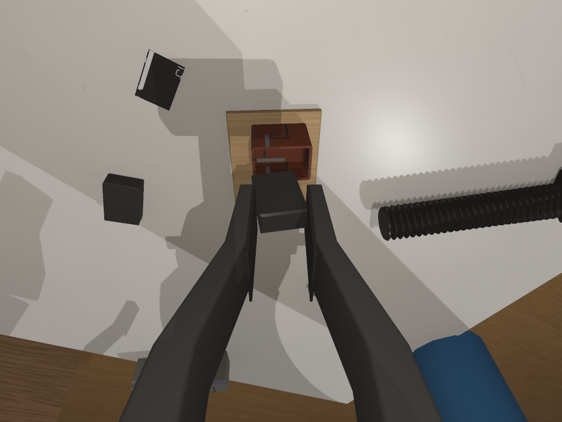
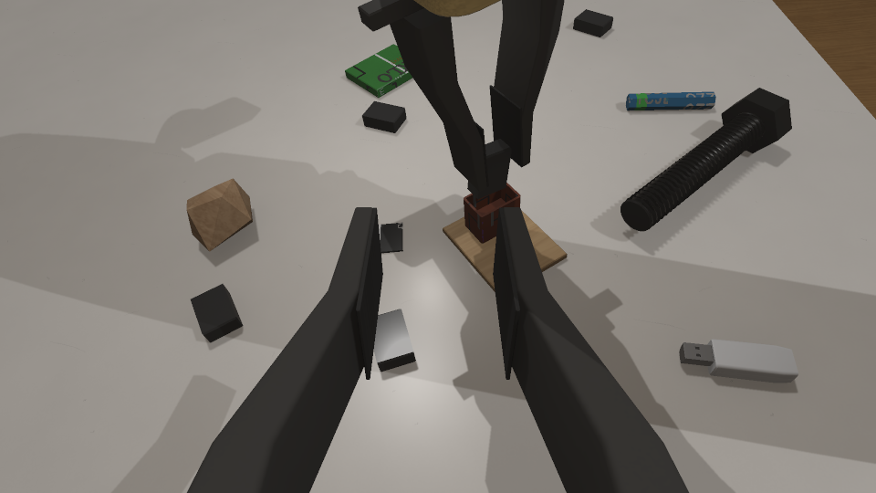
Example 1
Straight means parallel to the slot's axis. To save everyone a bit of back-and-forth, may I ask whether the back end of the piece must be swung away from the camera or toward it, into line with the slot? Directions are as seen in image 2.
Toward

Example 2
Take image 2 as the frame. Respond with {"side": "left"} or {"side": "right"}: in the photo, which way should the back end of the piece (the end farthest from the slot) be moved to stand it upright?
{"side": "left"}

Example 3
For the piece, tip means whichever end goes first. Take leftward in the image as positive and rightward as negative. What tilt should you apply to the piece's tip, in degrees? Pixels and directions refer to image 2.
-5.6°

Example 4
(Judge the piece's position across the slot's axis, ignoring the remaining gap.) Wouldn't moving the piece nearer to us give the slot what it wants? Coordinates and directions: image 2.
No

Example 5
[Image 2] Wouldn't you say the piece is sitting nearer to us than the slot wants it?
Yes

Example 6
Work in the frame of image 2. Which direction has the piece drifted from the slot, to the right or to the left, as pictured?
It has drifted to the left.
